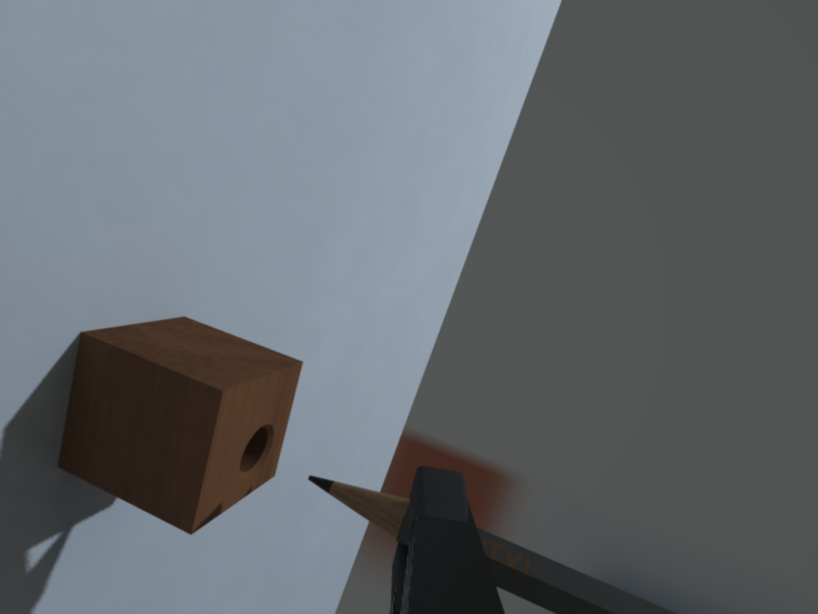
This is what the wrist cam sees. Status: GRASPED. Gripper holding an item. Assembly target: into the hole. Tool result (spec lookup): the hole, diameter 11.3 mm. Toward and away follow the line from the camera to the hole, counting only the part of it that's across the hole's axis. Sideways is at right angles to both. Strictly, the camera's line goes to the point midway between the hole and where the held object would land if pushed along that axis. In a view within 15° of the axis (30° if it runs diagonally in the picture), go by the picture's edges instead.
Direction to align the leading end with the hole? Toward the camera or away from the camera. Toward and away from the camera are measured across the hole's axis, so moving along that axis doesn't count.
Toward

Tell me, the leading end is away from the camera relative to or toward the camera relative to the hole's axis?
Away

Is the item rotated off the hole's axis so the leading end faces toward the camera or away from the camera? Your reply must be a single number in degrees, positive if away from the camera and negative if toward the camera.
0.0

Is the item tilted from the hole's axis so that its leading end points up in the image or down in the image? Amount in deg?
0.0°
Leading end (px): (309,477)
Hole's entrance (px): (257,451)
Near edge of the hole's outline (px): (248,447)
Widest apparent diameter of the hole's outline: 50 px
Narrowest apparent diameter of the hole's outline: 19 px
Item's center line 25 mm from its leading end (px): (403,519)
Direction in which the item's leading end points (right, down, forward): [-0.92, -0.30, 0.27]
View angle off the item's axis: 71.4°
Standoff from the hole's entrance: 12 mm
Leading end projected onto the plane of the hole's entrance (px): (266,458)
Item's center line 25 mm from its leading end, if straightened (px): (403,519)
